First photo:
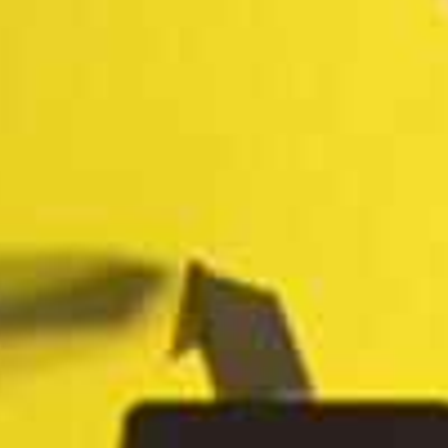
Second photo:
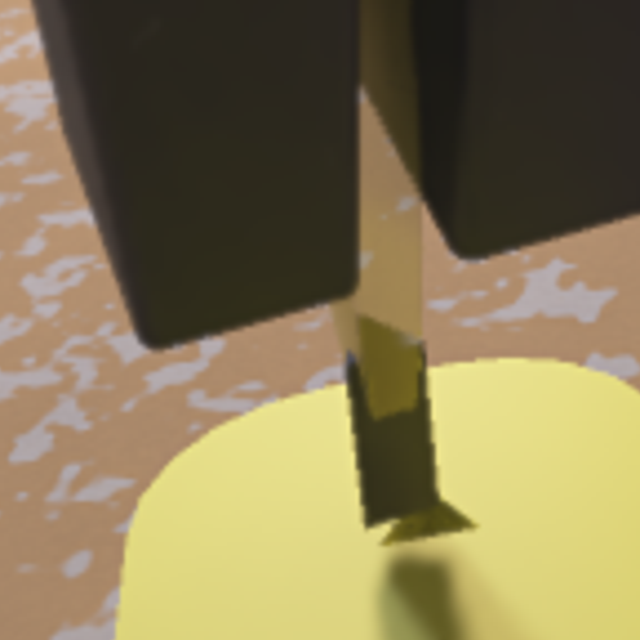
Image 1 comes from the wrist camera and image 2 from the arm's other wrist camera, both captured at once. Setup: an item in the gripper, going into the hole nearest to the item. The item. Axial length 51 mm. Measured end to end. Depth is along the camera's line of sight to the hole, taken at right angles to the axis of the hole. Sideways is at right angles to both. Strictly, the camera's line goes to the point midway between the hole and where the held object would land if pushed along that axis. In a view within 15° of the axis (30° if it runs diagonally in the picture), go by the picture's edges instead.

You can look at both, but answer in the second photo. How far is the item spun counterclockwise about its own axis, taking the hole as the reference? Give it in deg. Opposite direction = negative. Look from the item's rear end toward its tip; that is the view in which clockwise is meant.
+17
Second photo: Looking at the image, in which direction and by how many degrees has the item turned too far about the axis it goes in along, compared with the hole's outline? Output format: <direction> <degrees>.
counterclockwise 17
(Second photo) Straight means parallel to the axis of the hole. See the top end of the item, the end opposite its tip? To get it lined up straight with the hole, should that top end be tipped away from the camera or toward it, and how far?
Away from the camera, 7 degrees.
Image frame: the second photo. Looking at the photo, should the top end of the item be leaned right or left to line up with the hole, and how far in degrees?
Left, 5°
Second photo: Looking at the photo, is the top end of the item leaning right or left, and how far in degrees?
Right, 5°
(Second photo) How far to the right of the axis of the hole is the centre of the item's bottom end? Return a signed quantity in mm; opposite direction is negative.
-2
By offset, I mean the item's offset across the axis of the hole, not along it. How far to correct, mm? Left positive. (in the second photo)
-2 mm
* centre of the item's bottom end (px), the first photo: (222, 300)
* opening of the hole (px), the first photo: (209, 311)
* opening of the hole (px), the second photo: (427, 519)
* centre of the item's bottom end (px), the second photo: (393, 503)
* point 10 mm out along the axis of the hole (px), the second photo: (391, 353)
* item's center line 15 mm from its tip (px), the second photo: (366, 262)
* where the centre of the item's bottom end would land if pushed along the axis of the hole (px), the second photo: (399, 527)
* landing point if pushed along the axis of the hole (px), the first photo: (210, 281)
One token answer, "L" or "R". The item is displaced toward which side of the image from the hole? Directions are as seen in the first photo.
R
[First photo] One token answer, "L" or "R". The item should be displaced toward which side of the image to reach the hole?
L
